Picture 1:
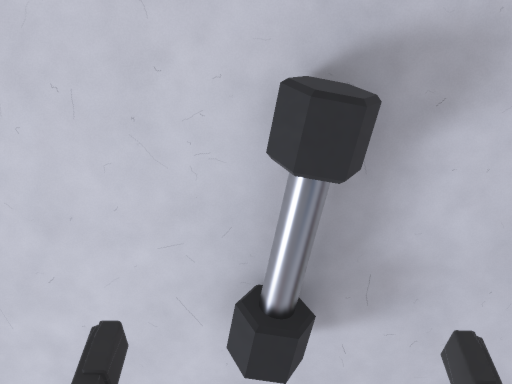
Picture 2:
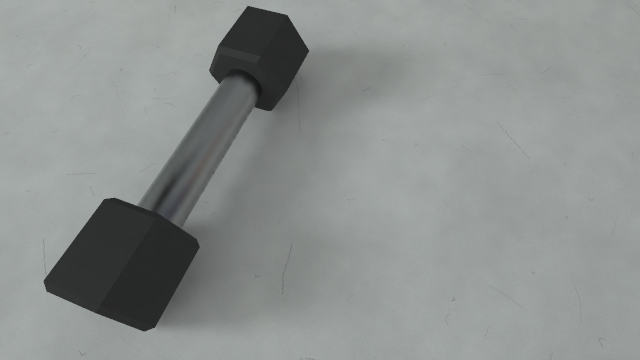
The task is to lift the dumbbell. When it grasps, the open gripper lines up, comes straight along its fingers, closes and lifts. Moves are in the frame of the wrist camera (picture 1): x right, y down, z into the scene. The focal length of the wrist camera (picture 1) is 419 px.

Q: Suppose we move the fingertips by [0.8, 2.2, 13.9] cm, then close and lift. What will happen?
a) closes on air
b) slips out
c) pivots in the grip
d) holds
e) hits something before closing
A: b

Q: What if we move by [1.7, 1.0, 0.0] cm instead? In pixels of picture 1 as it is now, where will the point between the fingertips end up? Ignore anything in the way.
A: [343, 372]

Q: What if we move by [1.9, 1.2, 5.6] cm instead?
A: [319, 320]

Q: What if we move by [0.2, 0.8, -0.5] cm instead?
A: [294, 373]

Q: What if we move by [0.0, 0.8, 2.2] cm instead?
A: [281, 337]
